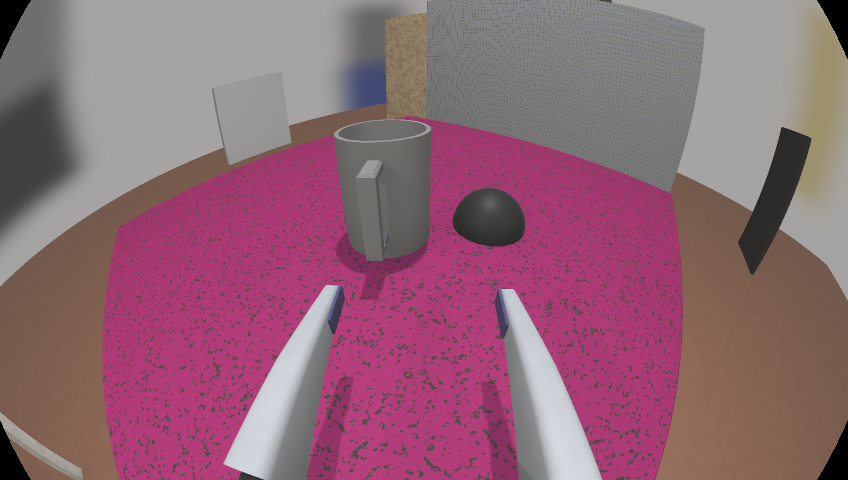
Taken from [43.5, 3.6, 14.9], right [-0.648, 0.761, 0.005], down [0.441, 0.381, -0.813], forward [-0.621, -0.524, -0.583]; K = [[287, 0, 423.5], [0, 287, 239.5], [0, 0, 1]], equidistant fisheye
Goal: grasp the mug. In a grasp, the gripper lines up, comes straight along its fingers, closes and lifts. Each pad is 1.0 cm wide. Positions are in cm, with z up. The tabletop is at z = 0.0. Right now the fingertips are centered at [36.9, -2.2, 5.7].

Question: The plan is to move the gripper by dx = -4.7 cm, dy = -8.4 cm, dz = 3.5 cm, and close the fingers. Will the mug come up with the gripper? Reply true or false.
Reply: false

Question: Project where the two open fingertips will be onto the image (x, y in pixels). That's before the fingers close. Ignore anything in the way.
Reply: [320, 153] and [423, 151]

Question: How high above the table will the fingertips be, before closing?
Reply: 9.2 cm

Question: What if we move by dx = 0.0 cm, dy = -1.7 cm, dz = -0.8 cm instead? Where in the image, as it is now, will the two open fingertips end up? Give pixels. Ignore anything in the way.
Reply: [327, 287] and [464, 291]

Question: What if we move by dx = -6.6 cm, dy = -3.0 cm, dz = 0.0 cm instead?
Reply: [397, 213] and [504, 215]

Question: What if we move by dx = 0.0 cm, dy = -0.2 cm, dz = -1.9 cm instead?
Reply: [348, 316] and [486, 319]

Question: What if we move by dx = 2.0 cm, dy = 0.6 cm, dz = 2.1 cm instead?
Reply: [300, 288] and [491, 294]

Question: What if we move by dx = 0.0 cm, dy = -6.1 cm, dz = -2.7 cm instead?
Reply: [296, 274] and [400, 278]

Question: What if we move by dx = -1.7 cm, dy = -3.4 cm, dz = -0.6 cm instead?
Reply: [333, 253] and [456, 256]

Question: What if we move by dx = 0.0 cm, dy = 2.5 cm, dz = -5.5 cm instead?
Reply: [391, 380] and [514, 379]

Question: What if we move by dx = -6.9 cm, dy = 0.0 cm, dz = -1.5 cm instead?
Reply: [436, 248] and [542, 249]
